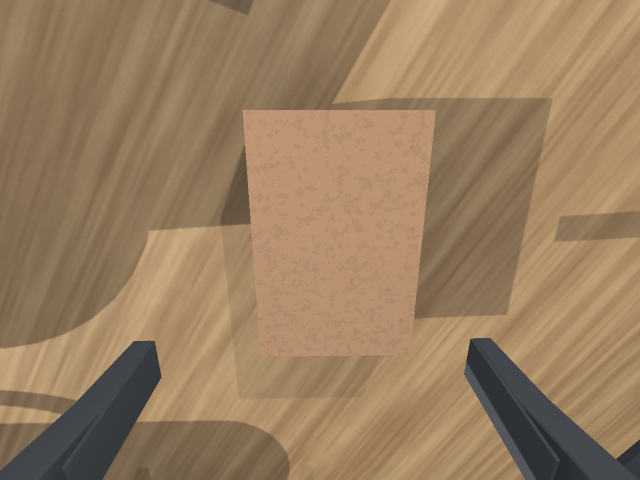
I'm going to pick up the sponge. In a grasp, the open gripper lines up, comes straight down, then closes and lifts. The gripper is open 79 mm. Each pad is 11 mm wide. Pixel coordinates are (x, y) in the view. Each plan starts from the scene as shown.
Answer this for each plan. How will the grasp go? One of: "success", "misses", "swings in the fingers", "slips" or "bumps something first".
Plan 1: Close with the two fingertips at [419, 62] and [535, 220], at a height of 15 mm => misses
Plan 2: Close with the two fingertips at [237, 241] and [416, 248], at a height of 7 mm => success
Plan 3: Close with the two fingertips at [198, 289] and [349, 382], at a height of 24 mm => slips
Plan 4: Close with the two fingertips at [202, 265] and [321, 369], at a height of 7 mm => slips
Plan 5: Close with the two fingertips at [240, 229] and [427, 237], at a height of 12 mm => success
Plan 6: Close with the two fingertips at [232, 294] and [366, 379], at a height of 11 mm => slips
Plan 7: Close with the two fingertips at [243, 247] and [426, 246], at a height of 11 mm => success
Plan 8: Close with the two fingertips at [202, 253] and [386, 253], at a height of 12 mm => bumps something first
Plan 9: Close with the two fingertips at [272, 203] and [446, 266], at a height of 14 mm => bumps something first
